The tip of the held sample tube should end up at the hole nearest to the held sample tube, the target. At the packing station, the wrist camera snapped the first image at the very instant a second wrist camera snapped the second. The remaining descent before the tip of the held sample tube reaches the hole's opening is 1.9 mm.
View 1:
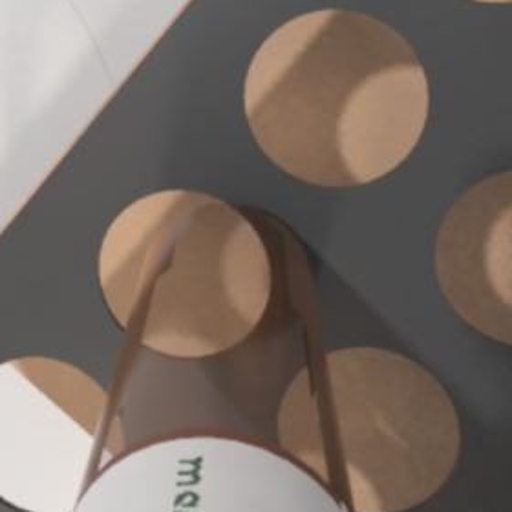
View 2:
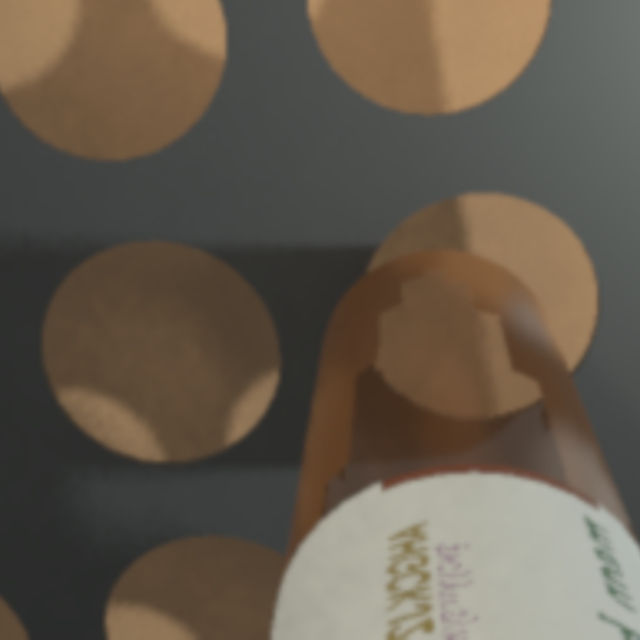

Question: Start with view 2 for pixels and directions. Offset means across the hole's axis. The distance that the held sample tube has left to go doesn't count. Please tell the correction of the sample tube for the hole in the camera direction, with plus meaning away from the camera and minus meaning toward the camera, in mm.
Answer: -3.5 mm

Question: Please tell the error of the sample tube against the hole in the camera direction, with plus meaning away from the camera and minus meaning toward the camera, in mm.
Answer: +3.5 mm

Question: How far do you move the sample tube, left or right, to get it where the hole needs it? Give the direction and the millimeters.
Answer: 6.5 mm right

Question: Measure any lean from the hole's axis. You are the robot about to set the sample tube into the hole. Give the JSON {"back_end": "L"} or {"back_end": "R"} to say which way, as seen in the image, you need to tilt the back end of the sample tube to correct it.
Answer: {"back_end": "R"}

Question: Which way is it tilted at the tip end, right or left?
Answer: right
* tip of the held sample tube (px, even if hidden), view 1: (226, 283)
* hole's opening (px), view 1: (182, 276)
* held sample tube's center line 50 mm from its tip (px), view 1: (217, 464)
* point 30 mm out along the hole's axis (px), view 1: (156, 356)
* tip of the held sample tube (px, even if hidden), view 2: (439, 358)
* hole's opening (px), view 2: (480, 309)
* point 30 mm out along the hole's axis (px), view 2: (515, 387)
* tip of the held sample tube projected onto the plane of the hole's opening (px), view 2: (438, 353)
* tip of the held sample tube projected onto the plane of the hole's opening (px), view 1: (227, 279)

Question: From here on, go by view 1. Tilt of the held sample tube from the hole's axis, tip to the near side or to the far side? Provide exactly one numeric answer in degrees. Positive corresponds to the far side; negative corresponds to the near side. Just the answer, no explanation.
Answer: -1

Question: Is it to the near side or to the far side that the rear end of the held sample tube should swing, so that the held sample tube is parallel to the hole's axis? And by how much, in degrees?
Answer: near side, 1°
